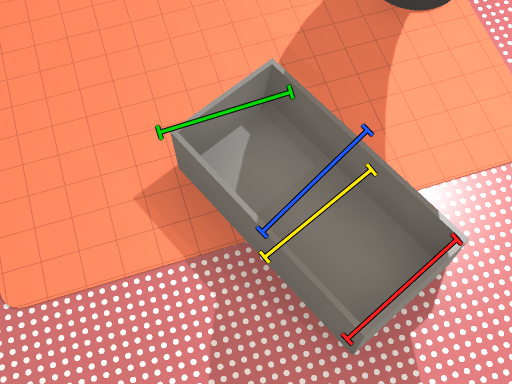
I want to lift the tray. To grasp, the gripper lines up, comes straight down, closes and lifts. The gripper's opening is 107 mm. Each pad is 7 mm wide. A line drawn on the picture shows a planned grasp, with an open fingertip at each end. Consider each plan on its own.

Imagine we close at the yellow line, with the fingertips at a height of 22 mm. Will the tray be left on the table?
No

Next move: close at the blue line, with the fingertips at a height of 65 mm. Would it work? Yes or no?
No

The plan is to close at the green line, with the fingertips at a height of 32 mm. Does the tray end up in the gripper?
No.
